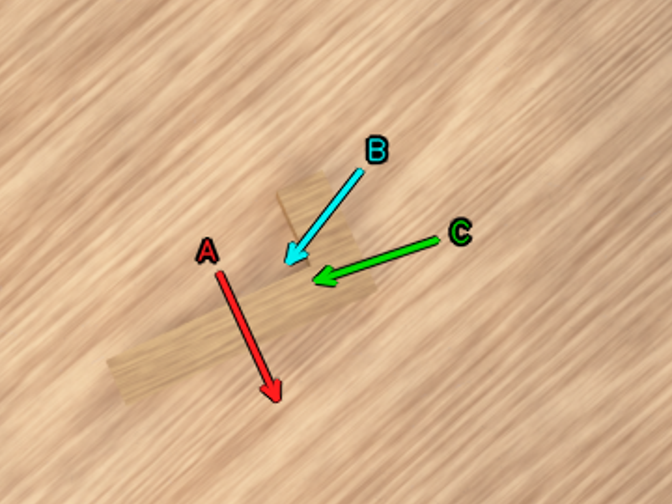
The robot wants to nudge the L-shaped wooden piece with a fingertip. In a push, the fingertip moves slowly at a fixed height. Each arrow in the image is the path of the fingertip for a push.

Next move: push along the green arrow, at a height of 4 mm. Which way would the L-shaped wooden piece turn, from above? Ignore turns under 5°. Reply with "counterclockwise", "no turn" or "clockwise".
no turn
